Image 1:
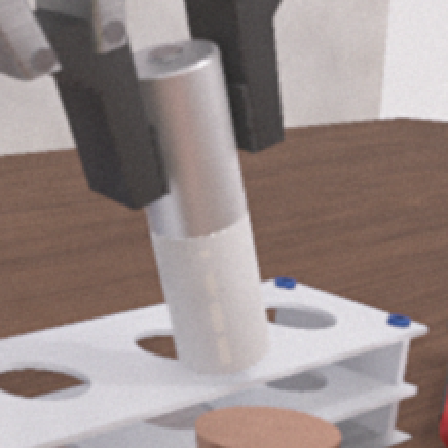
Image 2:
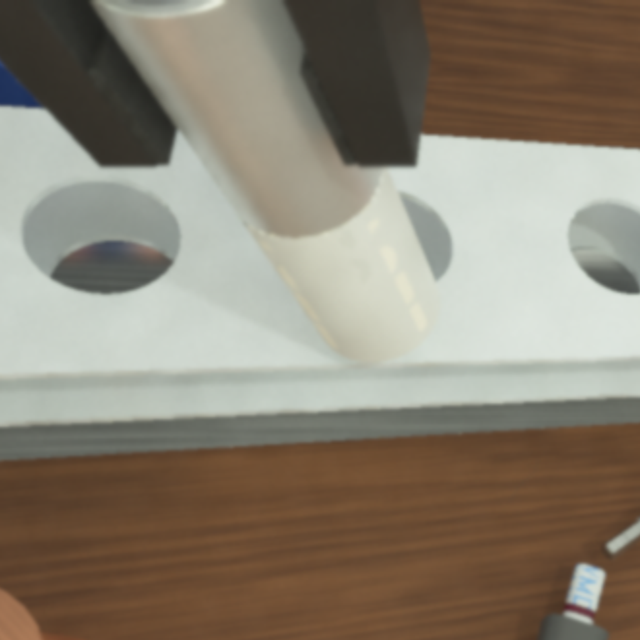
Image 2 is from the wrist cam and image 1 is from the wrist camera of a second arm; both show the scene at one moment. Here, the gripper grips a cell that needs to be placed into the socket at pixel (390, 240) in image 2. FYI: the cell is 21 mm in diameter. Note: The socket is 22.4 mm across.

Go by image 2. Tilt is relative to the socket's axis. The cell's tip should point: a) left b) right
a
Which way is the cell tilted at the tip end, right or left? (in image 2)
Right
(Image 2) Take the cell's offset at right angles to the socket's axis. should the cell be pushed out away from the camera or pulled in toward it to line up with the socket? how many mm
pushed out away from the camera, 17 mm
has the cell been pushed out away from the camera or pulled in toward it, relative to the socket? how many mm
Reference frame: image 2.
pulled in toward the camera, 17 mm
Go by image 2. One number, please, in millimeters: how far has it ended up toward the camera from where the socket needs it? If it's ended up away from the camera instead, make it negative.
+17 mm
